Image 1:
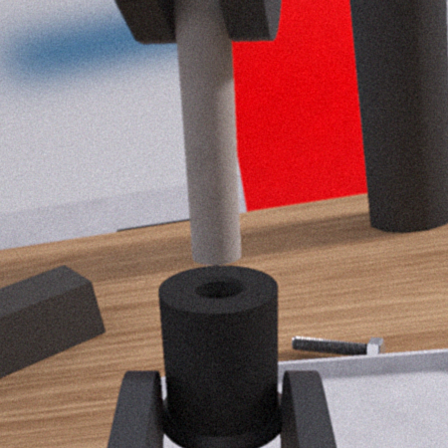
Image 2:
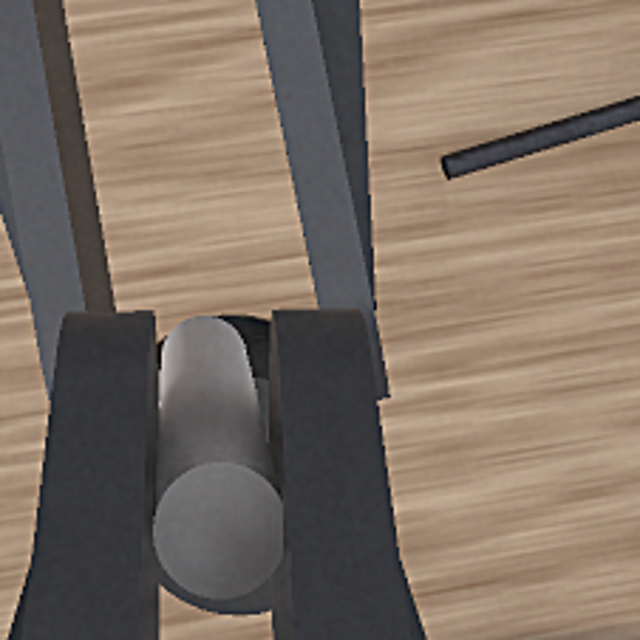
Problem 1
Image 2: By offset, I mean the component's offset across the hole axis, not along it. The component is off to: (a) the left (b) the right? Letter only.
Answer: a
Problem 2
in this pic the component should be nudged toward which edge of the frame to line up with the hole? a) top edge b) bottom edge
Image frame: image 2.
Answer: b
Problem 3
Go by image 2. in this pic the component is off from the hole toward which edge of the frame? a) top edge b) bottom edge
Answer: a
